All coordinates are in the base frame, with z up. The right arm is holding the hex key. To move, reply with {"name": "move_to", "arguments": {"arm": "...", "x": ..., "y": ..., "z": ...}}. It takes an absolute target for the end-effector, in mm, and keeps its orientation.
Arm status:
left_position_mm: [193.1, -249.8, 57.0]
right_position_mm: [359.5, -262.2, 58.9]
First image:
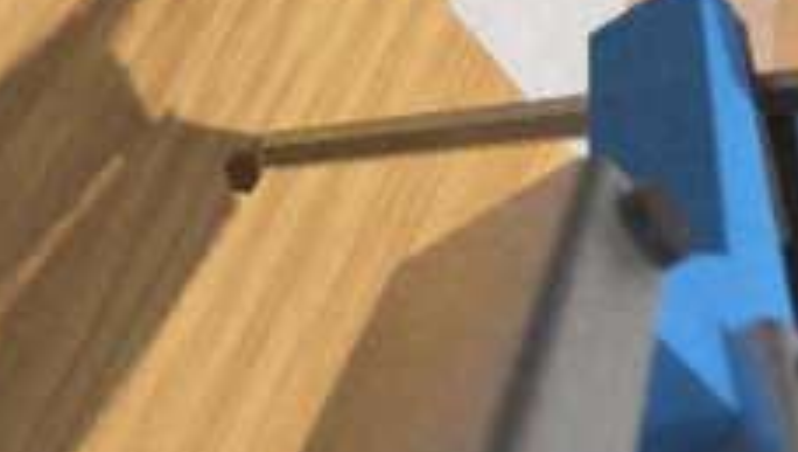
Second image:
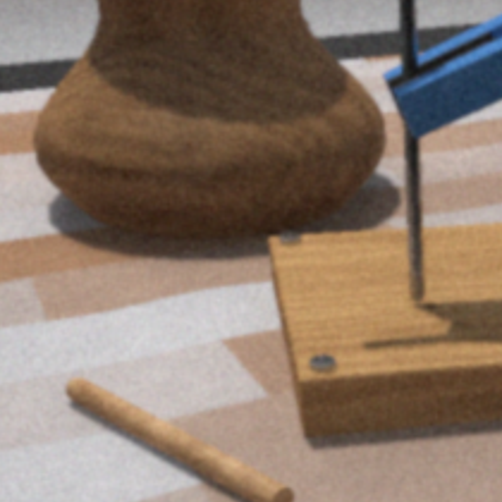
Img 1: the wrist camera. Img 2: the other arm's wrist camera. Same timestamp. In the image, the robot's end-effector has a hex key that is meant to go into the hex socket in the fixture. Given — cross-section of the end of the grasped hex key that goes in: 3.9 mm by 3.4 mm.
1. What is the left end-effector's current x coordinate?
193.1

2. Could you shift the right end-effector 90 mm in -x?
{"name": "move_to", "arguments": {"arm": "right", "x": 269.5, "y": -262.2, "z": 58.9}}
